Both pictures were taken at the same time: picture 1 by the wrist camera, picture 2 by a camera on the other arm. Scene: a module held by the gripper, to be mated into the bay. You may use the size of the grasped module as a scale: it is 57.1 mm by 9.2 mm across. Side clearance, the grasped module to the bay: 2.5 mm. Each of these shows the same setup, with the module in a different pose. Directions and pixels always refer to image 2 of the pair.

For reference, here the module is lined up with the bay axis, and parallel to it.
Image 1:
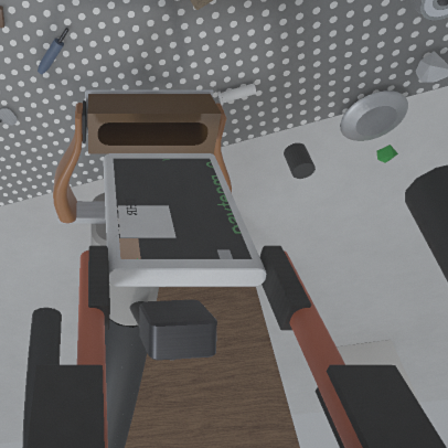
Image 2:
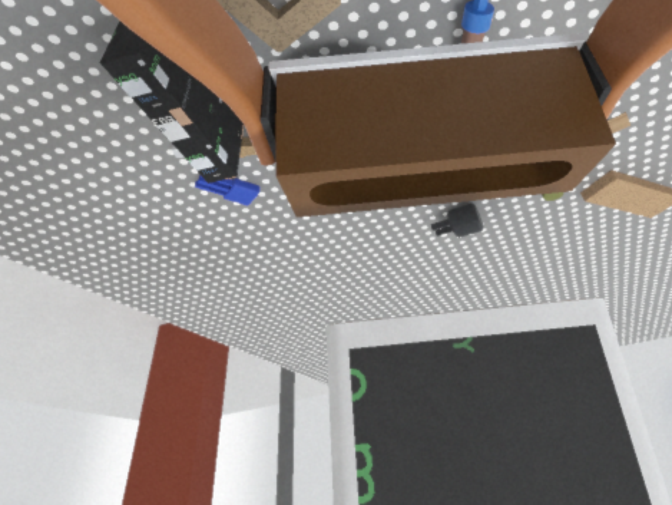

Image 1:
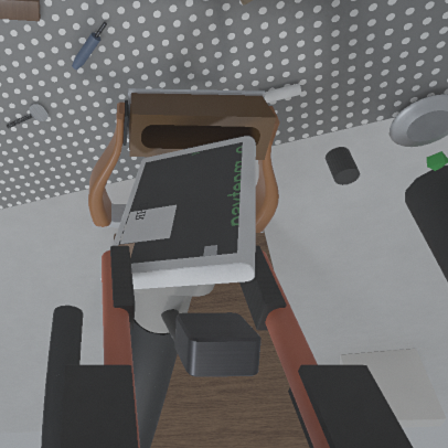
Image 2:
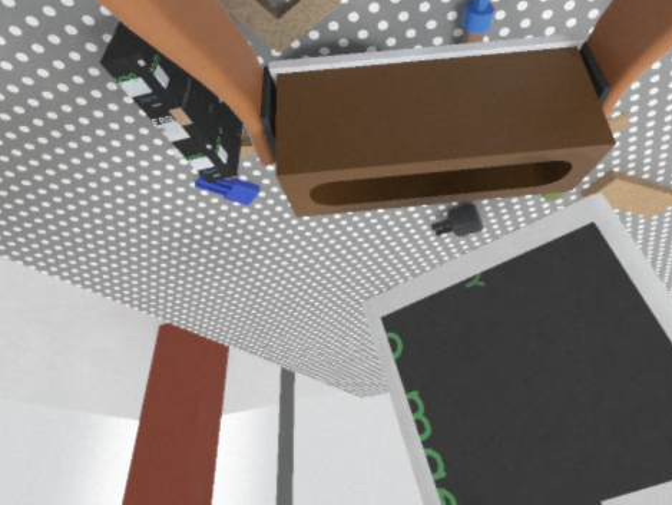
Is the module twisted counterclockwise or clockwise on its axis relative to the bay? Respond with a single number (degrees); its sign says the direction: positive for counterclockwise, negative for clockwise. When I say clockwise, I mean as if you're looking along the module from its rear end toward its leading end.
24

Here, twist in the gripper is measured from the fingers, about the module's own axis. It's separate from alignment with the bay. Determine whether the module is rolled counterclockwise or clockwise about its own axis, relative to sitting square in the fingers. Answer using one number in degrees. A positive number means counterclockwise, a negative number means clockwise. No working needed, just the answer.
25
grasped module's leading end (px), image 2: (474, 254)
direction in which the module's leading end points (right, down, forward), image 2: [-0.31, -0.81, 0.50]

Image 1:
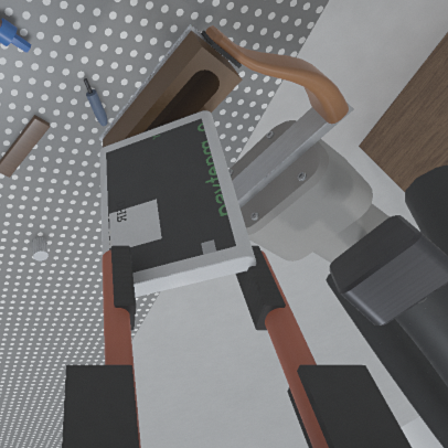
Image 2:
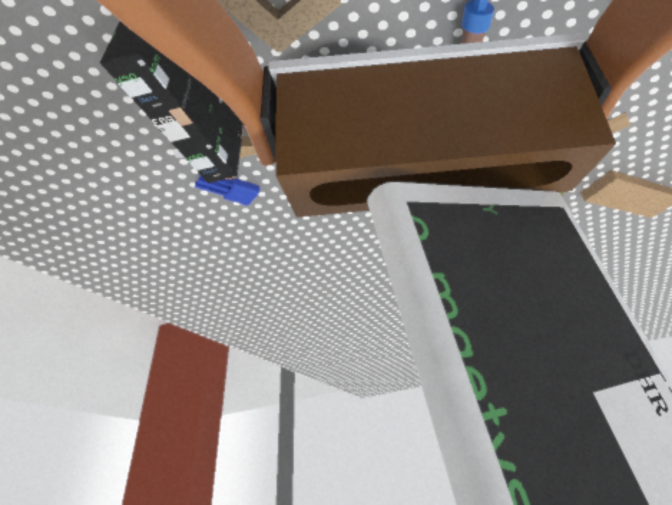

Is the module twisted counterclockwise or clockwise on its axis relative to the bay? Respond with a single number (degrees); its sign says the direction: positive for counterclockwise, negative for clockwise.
-29

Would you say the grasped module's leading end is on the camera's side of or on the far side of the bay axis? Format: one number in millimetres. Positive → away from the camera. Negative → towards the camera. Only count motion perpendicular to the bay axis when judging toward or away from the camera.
4.4

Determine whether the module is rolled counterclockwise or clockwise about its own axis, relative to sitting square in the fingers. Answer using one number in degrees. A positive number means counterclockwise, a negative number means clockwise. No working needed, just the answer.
26
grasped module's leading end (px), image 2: (473, 197)
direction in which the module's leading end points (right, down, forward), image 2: [-0.25, -0.78, 0.57]
